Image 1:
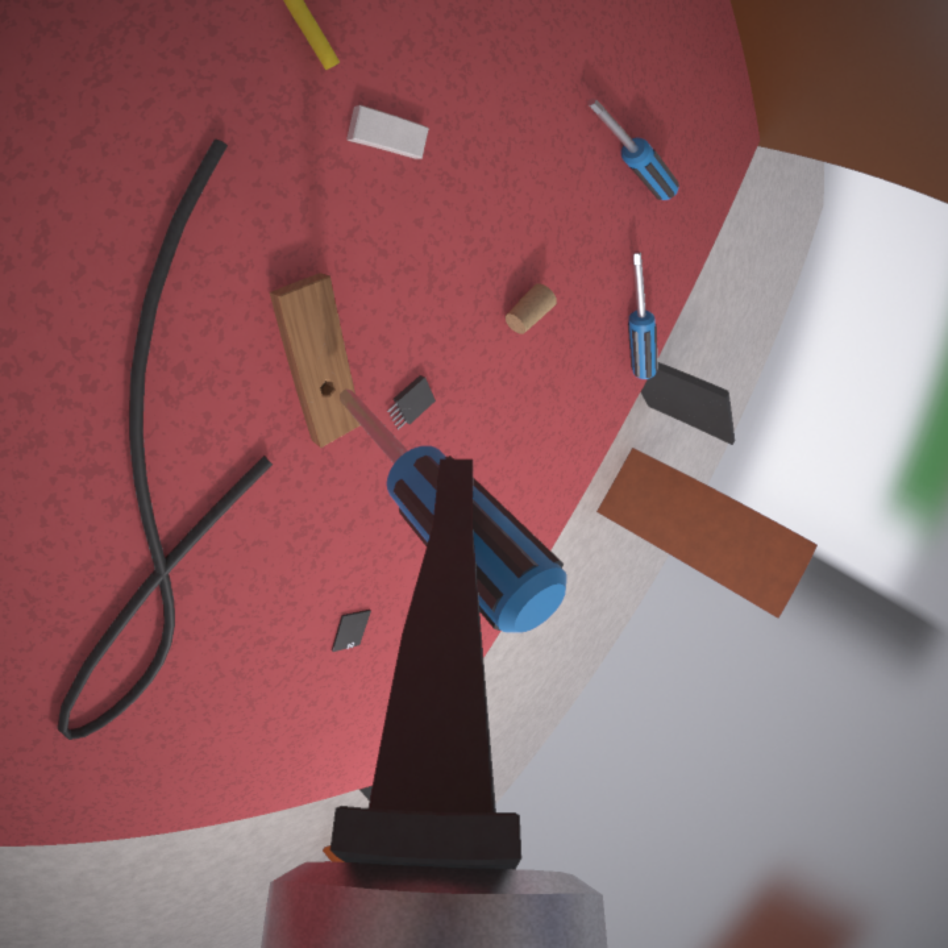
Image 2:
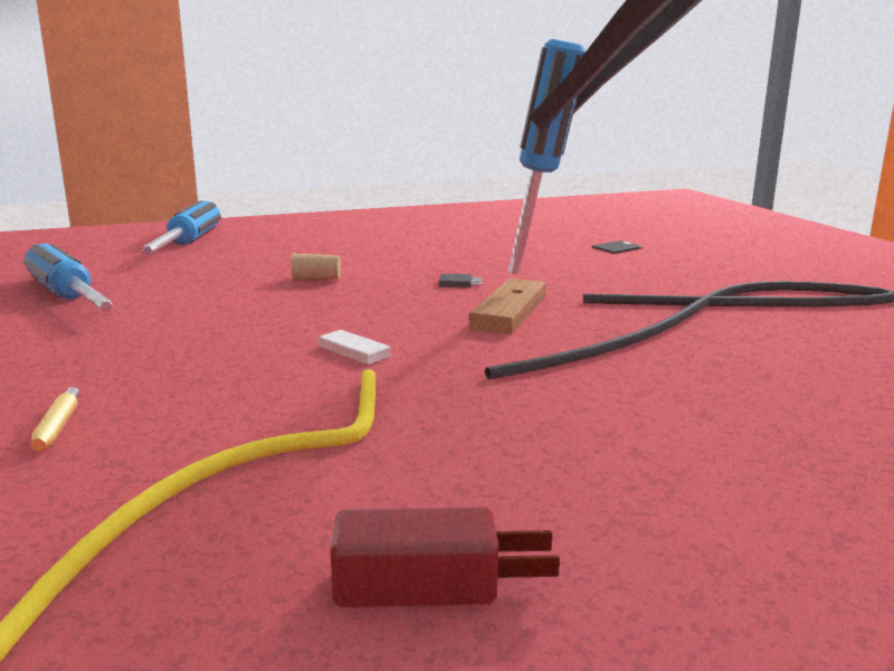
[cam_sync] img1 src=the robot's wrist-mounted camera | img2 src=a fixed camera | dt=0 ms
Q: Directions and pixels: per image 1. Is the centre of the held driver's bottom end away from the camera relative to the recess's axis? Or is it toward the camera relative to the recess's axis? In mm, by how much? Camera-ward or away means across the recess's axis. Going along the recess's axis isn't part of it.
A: 2.4 mm away

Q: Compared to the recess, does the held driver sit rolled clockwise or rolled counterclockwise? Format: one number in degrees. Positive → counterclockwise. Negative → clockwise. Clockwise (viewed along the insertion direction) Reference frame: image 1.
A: -5.6

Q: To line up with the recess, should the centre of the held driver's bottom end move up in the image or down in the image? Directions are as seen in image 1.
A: Down
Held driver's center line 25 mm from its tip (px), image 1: x=368, y=420
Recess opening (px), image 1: x=327, y=388
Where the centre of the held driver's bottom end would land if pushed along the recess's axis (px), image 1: x=333, y=387
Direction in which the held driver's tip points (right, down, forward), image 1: [-0.56, -0.53, 0.64]
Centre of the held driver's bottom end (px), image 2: x=513, y=272

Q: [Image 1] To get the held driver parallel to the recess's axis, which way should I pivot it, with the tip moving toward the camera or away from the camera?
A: Toward

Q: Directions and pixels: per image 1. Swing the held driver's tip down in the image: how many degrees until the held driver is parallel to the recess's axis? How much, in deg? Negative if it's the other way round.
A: 9.1

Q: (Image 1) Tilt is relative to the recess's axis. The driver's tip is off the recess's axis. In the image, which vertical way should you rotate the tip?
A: Down
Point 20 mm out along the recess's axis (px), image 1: x=351, y=403
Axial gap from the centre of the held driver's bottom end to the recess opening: 11.1 mm
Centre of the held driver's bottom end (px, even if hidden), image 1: x=345, y=395
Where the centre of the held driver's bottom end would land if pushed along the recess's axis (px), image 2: x=512, y=290
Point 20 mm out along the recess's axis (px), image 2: x=517, y=259
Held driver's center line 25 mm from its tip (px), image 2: x=522, y=232
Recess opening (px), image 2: x=516, y=291
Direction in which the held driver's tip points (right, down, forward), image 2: [-0.18, 0.91, 0.38]

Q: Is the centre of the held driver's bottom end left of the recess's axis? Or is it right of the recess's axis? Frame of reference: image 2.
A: Left
